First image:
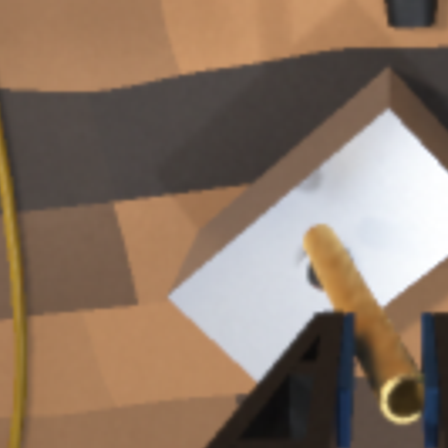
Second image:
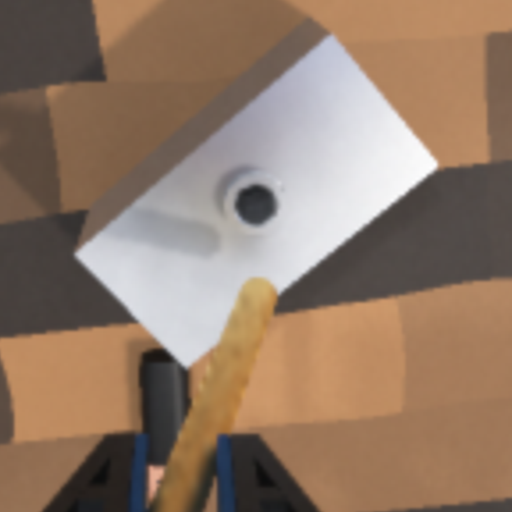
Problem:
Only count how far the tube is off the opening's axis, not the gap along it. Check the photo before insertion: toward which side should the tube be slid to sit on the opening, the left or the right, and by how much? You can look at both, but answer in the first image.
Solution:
The right, 2.7 mm
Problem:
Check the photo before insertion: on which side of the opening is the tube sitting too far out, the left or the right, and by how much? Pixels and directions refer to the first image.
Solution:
The left, 2.7 mm
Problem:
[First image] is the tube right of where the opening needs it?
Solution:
no
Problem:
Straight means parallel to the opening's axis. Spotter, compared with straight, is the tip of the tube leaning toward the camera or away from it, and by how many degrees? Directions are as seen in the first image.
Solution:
Away from the camera, 9°
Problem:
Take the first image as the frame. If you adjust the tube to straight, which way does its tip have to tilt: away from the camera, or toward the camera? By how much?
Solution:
Toward the camera, 9 degrees
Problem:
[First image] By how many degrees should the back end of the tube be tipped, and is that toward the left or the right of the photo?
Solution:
12°, toward the left.
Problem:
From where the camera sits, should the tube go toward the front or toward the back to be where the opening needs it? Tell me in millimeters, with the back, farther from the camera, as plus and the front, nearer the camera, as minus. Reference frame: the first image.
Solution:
+15.6 mm
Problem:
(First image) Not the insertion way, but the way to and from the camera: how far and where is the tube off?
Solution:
15.6 mm too close to the camera
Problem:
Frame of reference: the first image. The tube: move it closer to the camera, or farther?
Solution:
Farther
